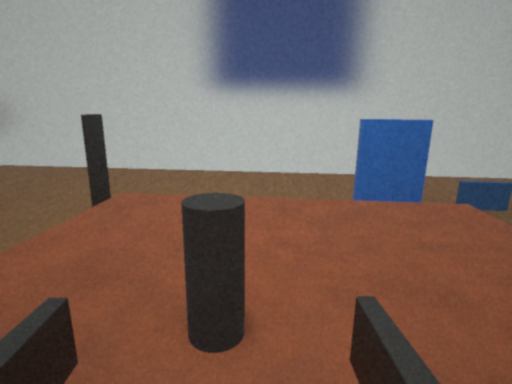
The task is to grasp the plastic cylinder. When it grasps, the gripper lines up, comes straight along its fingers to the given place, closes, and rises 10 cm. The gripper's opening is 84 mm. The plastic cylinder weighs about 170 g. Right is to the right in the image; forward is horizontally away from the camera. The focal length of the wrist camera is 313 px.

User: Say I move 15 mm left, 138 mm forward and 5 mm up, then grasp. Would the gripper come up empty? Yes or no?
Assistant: No

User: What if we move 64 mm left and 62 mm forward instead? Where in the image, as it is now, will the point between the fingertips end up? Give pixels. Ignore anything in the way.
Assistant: [100, 244]

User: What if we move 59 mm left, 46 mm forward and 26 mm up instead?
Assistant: [88, 202]
